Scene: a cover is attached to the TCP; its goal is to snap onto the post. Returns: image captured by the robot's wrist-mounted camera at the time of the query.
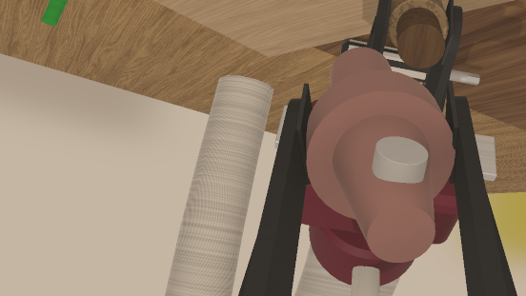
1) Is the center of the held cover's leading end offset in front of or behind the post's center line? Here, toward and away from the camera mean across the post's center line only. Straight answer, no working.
behind

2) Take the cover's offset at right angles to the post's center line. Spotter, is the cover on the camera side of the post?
No

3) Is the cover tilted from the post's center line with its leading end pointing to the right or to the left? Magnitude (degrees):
left, 9°

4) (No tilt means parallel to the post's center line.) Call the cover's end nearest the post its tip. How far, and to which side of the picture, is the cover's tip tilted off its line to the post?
9° to the left

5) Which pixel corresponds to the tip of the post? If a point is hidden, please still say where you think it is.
(421, 46)

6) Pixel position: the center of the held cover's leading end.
(360, 76)

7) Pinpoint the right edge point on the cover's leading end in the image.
(391, 74)

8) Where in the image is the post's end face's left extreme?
(397, 46)

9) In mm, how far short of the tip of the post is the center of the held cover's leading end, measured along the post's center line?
1.6 mm

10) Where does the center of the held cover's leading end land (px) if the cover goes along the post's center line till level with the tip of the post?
(360, 74)
